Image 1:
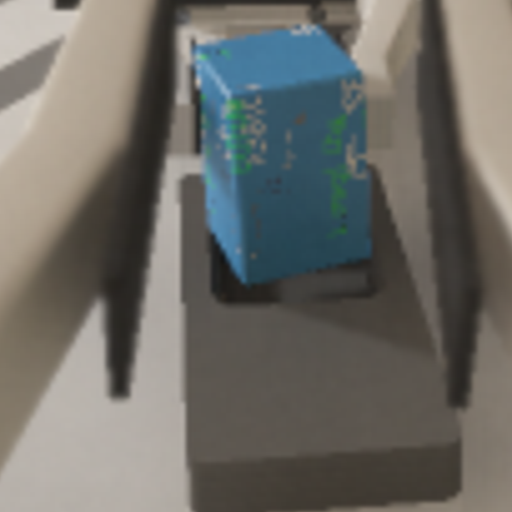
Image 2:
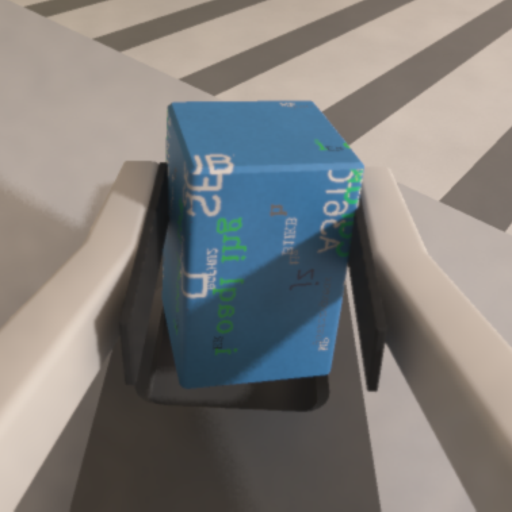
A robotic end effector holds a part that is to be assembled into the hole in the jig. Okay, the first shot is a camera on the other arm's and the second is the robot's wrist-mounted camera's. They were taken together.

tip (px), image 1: x=287, y=241
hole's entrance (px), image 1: x=294, y=257
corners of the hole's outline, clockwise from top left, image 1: x=217, y=226, x=358, y=217, x=378, y=291, x=223, y=302
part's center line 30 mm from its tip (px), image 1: x=279, y=103
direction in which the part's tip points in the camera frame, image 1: [0.05, 0.92, 0.39]
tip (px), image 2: x=241, y=334
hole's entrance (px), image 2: x=234, y=340
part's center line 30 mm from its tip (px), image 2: x=255, y=185
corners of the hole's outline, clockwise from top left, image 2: x=164, y=287, x=310, y=294, x=319, y=404, x=143, y=395
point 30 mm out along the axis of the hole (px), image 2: x=241, y=197
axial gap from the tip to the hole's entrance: 3 mm
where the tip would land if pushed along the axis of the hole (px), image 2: x=240, y=346
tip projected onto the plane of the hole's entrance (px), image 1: x=287, y=253
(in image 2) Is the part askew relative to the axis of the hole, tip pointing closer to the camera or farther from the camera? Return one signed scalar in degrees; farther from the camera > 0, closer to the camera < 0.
-2.1
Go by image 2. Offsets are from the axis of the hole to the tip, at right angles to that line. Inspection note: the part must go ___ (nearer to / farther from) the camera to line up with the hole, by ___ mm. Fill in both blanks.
Farther from, 2 mm
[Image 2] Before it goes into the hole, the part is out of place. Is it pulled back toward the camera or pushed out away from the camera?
Pulled back
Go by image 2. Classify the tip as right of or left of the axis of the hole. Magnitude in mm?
right, 1 mm
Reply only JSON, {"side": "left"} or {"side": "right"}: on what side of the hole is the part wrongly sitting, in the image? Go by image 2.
{"side": "right"}
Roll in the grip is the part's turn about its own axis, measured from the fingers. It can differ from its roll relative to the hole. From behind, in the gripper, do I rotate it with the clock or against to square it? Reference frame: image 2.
with
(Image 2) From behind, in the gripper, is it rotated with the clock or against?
against
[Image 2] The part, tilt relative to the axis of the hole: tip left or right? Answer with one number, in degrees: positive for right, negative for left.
-1.7
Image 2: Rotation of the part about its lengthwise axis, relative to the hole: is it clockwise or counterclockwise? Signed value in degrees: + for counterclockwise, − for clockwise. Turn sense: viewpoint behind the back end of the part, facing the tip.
13.9
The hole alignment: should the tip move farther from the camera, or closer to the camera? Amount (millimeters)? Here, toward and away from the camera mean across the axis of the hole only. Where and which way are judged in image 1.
closer, 2 mm
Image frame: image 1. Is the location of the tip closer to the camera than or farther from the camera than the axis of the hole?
farther
